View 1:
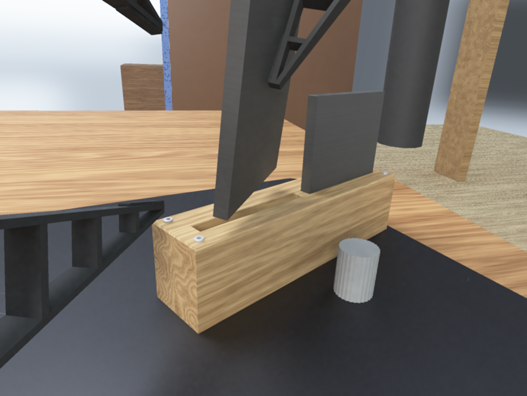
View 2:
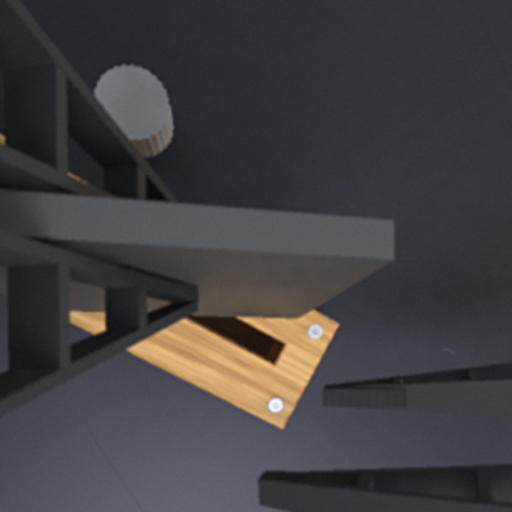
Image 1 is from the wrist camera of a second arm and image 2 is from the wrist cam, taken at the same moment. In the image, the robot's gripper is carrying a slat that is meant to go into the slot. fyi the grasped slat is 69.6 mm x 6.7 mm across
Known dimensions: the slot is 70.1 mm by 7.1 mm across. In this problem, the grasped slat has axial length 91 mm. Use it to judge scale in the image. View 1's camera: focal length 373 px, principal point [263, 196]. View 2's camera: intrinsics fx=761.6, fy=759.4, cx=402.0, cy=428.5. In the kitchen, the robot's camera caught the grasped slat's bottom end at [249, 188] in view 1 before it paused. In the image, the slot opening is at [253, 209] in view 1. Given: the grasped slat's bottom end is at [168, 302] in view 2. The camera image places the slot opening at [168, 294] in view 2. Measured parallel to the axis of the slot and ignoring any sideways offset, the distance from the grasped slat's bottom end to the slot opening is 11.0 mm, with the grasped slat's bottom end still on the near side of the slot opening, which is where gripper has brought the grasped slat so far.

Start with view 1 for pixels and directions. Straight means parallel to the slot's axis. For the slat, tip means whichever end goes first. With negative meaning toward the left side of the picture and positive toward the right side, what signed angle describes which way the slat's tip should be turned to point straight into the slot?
+5.3°
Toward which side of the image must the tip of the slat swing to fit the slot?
Right
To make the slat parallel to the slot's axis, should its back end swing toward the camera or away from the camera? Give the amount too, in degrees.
5.9 deg away
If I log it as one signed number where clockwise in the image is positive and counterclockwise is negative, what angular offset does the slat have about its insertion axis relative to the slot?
-27.3°
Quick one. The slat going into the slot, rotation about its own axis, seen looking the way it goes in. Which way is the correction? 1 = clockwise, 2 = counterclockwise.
1
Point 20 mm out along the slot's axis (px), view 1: [254, 171]
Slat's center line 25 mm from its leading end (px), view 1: [255, 141]
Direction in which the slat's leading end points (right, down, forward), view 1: [-0.13, 0.89, 0.45]
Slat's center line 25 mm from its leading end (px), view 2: [169, 288]
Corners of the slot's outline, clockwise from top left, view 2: [52, 217], [285, 343], [274, 365], [39, 241]
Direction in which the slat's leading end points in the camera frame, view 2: [-0.31, -0.03, 0.95]
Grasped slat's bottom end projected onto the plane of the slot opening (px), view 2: [170, 302]
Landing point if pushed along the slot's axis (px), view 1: [249, 208]
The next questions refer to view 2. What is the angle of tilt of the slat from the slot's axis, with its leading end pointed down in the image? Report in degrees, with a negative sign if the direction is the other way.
6.8
